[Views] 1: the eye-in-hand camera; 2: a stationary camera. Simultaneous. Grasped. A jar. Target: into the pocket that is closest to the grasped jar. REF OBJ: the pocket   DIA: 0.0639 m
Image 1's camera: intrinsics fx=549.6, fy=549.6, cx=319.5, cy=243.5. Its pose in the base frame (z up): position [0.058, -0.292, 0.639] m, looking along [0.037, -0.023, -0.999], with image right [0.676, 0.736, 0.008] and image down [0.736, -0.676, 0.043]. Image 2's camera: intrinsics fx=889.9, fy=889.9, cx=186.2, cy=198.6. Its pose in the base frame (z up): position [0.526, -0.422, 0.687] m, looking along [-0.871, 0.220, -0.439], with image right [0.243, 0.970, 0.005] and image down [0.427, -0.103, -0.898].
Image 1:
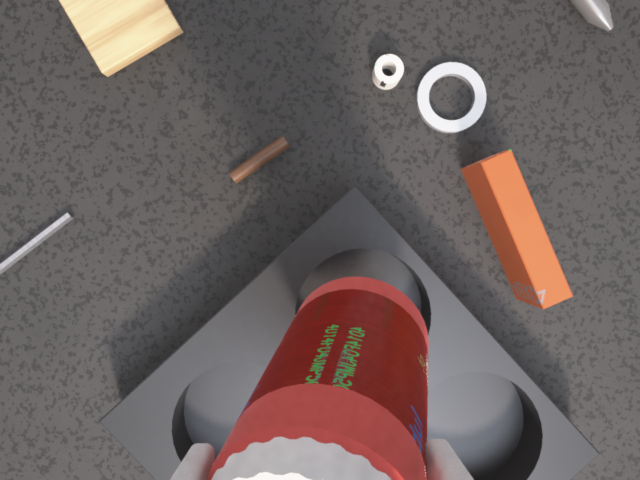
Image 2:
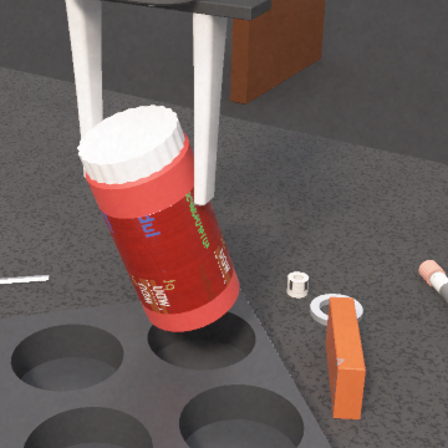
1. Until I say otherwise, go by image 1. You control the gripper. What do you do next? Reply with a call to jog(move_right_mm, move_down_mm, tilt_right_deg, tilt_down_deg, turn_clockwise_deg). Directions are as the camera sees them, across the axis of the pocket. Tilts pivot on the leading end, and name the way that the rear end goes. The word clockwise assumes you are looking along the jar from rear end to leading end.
jog(3.6, -4.2, 12, -15, 0)
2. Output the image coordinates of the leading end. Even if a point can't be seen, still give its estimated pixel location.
(360,337)
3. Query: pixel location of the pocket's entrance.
(363,316)
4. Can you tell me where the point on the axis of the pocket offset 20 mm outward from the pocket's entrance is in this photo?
(367,324)
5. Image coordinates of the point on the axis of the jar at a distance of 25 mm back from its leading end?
(351,368)
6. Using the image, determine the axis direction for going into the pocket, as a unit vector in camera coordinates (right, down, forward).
[-0.01, -0.04, 1.00]
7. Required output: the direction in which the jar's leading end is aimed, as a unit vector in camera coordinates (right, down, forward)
[0.19, -0.30, 0.93]
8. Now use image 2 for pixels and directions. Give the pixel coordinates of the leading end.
(193,299)
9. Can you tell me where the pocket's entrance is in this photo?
(201,336)
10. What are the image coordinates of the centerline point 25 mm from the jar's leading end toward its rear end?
(180,266)
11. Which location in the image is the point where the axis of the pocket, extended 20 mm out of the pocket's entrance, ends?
(201,308)
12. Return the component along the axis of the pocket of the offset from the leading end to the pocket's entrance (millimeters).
28
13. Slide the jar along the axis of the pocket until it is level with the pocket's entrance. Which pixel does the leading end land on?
(192,338)
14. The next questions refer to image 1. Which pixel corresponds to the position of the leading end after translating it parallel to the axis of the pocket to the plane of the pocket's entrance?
(355,325)
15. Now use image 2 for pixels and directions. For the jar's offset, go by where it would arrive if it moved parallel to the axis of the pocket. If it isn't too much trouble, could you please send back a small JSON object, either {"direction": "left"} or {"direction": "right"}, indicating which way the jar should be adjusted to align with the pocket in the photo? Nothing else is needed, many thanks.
{"direction": "right"}
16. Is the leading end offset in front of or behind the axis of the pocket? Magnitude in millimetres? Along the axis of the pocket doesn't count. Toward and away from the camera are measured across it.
2 mm in front
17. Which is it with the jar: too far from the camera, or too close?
Too close to the camera, 2 mm.
